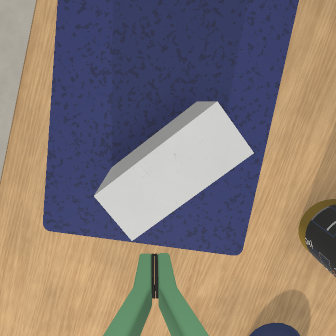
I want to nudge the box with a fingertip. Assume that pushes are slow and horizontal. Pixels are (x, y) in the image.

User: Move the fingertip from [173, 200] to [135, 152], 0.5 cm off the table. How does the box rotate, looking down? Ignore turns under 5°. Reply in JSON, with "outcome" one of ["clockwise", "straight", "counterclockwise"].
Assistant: {"outcome": "clockwise"}
